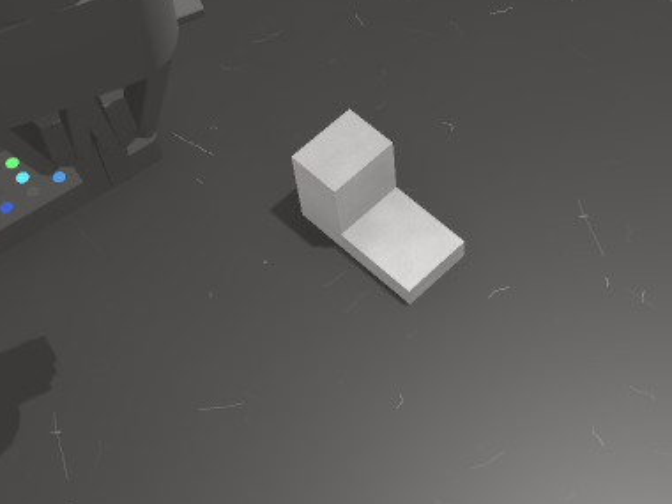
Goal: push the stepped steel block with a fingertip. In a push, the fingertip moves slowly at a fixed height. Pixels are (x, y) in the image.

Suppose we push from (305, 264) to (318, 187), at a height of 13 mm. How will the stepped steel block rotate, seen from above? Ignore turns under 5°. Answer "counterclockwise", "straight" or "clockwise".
clockwise
